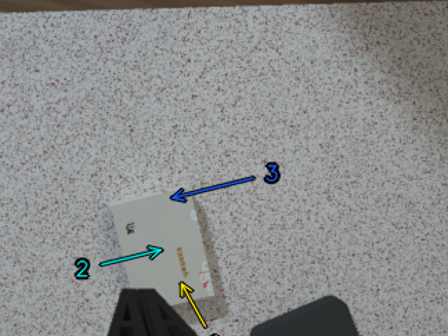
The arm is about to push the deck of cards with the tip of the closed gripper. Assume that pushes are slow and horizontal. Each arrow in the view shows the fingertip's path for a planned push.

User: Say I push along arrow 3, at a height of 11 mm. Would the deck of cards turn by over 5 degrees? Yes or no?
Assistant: Yes
